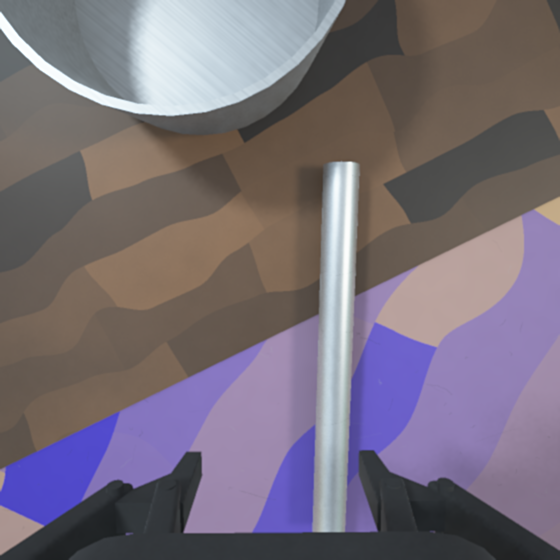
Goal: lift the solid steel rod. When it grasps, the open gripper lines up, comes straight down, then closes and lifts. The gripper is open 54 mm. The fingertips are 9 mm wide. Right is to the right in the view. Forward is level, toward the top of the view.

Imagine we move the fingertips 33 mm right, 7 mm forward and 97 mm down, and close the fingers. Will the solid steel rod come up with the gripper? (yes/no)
yes

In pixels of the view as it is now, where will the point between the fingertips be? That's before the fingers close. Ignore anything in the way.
(336, 357)

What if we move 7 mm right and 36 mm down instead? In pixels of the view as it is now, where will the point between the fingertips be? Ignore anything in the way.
(297, 416)

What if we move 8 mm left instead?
(256, 463)
